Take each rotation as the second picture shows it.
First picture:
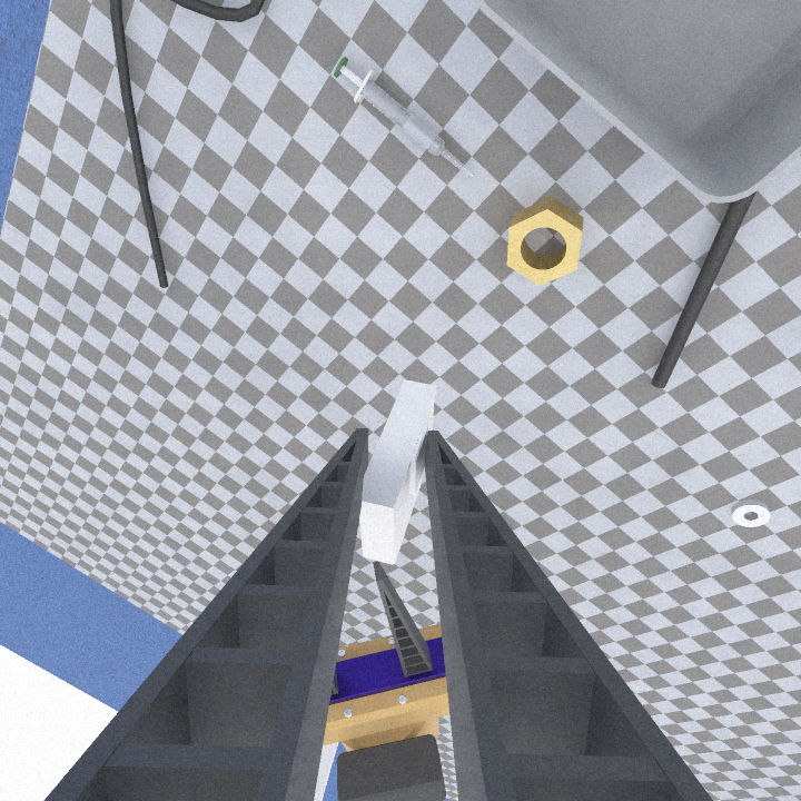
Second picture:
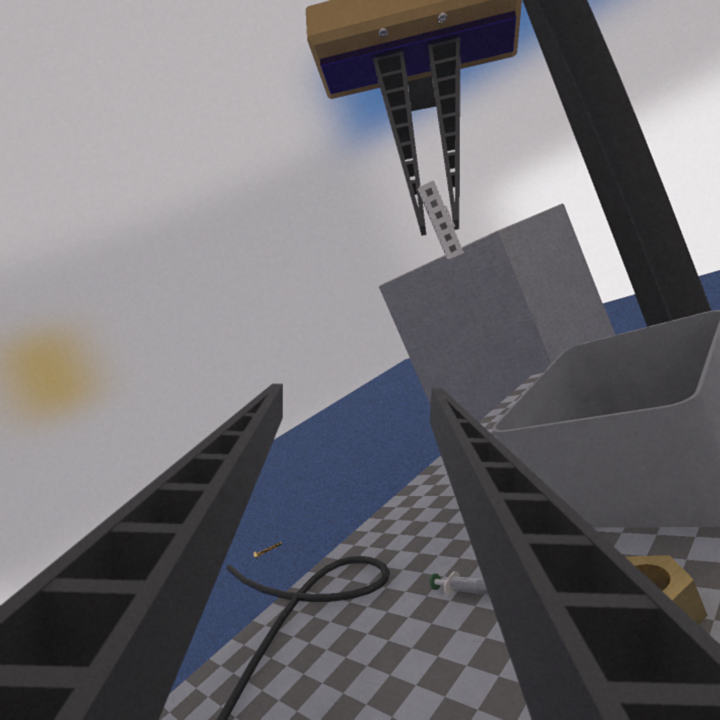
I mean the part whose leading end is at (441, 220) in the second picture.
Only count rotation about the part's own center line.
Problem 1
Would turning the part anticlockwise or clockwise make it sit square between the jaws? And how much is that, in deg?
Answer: 15 degrees clockwise

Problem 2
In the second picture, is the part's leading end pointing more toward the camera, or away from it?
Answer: toward

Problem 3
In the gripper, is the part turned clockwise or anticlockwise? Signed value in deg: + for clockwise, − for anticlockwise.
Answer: -15
